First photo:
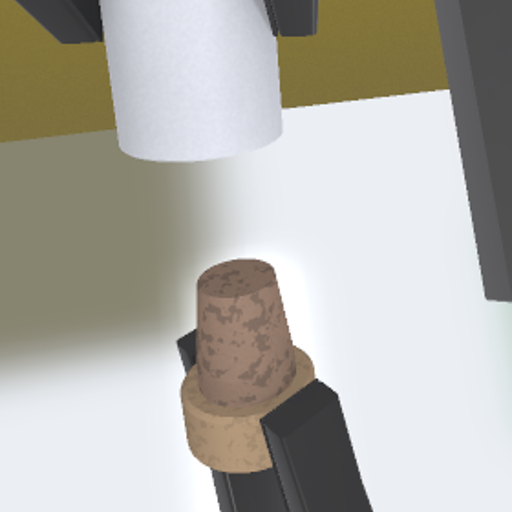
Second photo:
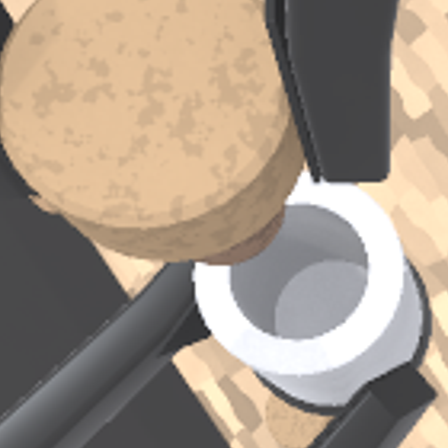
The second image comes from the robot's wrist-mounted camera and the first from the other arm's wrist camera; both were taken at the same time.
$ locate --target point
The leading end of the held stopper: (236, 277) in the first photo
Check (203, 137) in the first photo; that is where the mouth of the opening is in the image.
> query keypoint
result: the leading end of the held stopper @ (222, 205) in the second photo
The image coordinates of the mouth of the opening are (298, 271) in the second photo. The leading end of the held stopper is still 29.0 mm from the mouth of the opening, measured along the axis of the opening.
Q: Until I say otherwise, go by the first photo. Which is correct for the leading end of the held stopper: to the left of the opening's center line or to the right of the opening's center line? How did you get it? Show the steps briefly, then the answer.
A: Tip at (236, 277), opening at (203, 137)
Gap along the axis ≈ 29.0 mm
Pushed straight in, it lands at (223, 140)
Its miss has a component of 19.7 px right
Scale that way ≈ 5.36 px/mm
Offset = 19.7 / 5.36 = 3.7 mm
=> right

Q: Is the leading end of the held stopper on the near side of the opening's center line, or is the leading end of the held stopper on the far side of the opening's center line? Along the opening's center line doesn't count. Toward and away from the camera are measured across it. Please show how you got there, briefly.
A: The first photo: tip at (236, 277), opening at (203, 137)
The second photo: tip at (222, 205), opening at (298, 271)
Let g be the gap along the axis, d the offset away from the first photo's camera, and s the offset to the right in the first photo
s ≈ 3.7 mm
In the first photo it looks 28.8 mm out along the axis: 0.96 g - 0.27 d = 28.8
In the second photo it looks -2.7 mm across the axis (right is positive): 0.99 d + 0.12 s = -2.7
Solving: g = 29.1 mm, d = -3.2 mm
=> near side
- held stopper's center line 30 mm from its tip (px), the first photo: (251, 400)
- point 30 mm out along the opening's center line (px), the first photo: (217, 277)
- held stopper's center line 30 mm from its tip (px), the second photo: (160, 111)
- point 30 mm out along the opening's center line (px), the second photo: (257, 215)
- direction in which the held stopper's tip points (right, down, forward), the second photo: [-0.05, 0.22, 0.97]
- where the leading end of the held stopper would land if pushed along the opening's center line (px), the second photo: (267, 260)
